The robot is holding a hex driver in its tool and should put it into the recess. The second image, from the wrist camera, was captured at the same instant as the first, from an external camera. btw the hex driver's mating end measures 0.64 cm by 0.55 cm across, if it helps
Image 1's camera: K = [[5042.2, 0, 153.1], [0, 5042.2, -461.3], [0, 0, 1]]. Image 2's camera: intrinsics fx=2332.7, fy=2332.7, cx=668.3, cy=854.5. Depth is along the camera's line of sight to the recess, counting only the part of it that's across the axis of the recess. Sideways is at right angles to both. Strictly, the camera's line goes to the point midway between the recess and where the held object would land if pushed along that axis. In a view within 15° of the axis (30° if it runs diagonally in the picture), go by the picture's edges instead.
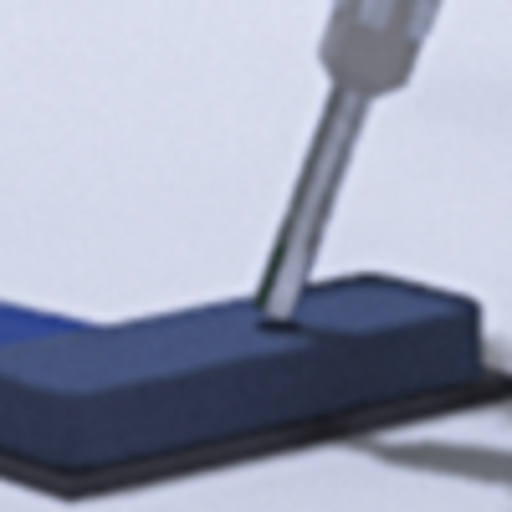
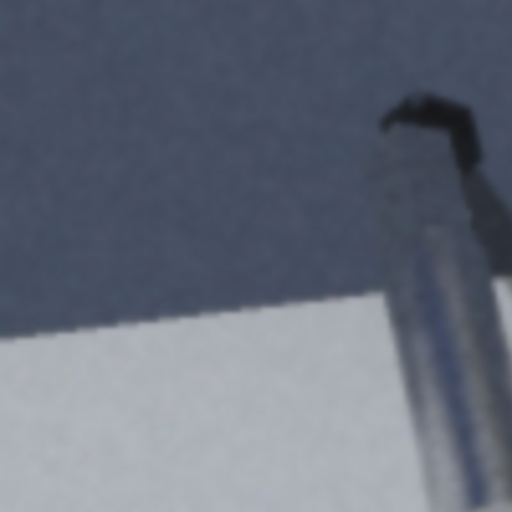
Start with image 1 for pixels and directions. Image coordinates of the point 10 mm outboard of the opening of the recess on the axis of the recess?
(276, 252)

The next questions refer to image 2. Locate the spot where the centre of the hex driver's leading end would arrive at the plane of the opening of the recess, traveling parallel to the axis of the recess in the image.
(415, 146)

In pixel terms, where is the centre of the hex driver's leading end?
(409, 161)

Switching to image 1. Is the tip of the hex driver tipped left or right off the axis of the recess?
left

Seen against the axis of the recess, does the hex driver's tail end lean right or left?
right

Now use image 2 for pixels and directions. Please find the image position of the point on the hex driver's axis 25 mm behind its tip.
(475, 449)

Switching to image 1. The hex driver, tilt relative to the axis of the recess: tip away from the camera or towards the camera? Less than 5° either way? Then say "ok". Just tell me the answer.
ok

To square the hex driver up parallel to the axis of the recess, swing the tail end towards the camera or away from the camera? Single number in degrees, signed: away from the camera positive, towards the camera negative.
1

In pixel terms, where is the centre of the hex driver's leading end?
(272, 312)

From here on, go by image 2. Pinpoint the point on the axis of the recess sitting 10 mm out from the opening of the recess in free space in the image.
(402, 220)

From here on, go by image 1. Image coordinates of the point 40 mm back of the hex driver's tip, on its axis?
(372, 39)

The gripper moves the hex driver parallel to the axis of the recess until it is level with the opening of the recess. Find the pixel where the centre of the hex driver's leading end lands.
(272, 326)

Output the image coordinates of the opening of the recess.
(277, 324)

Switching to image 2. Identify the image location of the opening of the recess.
(431, 139)

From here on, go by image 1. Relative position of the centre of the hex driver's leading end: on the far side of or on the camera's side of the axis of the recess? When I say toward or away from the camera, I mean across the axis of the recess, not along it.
camera's side

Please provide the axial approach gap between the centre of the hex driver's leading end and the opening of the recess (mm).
1.9 mm
